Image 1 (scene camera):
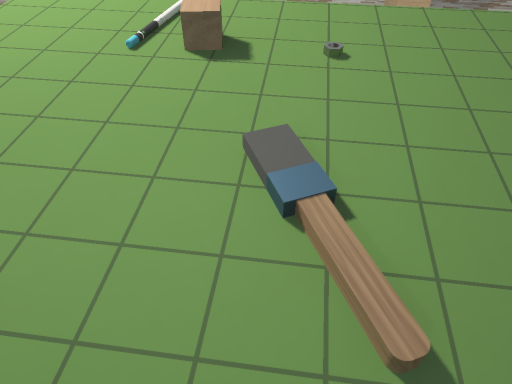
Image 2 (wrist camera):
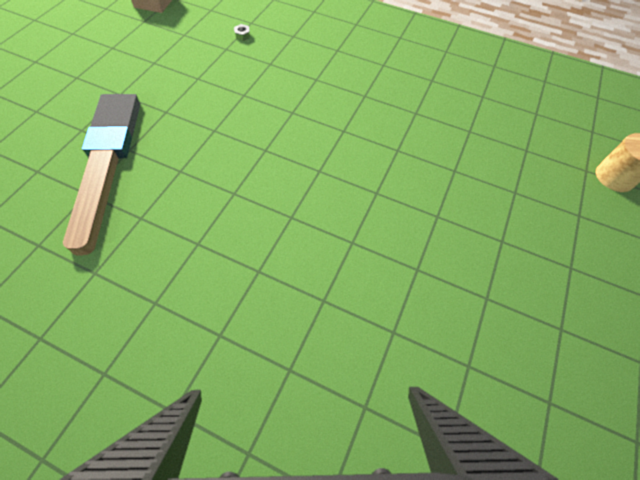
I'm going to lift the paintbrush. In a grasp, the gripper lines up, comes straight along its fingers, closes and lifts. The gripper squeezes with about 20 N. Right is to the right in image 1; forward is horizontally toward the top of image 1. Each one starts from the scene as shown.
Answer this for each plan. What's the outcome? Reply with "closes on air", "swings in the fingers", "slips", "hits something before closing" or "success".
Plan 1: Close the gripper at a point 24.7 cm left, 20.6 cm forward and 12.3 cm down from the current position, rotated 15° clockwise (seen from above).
hits something before closing
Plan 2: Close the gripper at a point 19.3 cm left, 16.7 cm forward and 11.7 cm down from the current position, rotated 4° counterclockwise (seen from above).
hits something before closing
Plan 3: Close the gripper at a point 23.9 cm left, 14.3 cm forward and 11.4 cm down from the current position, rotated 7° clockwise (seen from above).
success
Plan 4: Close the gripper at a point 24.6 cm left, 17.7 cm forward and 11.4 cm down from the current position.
success
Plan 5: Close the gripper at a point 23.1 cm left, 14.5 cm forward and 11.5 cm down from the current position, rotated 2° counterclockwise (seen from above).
success
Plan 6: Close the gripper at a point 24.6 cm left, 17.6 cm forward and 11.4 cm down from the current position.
success
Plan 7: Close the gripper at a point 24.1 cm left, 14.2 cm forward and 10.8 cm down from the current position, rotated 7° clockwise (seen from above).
closes on air
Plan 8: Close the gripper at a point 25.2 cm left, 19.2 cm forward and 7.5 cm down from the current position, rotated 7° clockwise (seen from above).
closes on air
